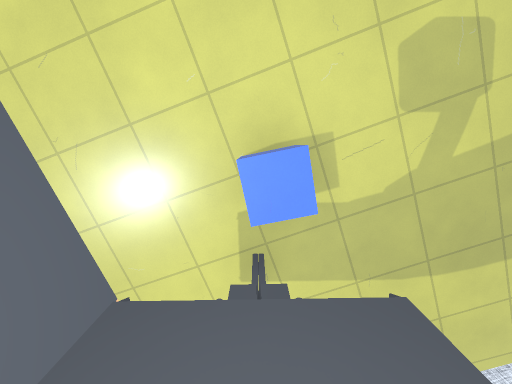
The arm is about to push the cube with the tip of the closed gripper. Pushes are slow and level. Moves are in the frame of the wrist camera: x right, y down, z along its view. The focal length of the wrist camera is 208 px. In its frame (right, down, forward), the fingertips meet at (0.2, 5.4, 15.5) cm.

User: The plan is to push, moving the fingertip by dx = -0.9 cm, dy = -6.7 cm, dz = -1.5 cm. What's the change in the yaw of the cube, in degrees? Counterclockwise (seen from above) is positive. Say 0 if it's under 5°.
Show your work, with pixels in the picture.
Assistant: The push goes from (258, 264) to (245, 171).
In the picture, it goes mostly up.
The center of mass is at (275, 181).
The push's line passes left of the center of mass.
Pushing up, left of the center of mass, turns it clockwise.
Answer: -56
